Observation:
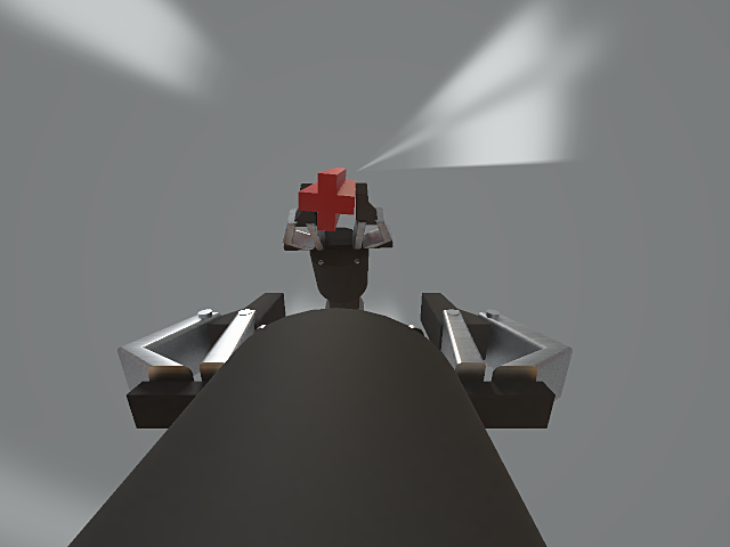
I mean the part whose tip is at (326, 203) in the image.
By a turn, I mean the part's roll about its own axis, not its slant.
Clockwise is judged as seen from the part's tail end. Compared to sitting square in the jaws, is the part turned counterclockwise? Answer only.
yes
